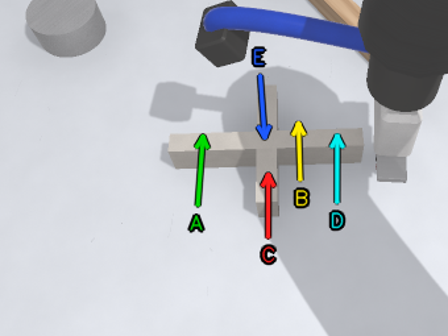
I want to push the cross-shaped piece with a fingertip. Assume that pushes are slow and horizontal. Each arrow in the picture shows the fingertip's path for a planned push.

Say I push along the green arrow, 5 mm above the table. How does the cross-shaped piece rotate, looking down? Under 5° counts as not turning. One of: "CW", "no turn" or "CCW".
CW
